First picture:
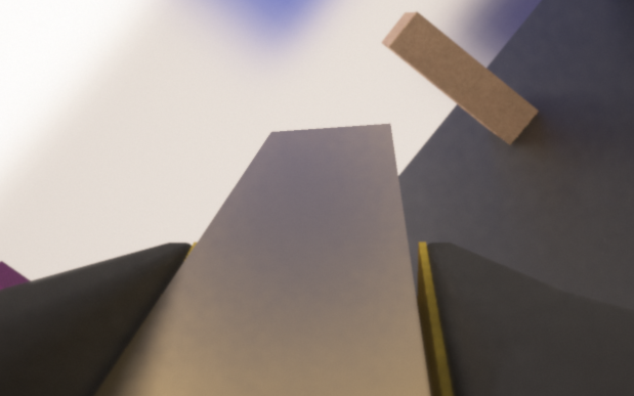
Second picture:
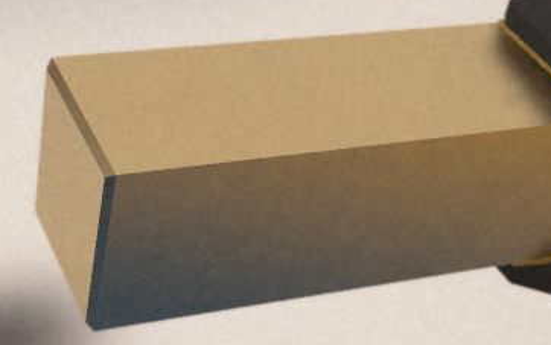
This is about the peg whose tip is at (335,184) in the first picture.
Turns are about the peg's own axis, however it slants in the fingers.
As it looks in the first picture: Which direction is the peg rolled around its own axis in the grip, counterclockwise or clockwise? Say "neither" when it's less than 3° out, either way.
counterclockwise

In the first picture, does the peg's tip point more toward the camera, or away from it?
away
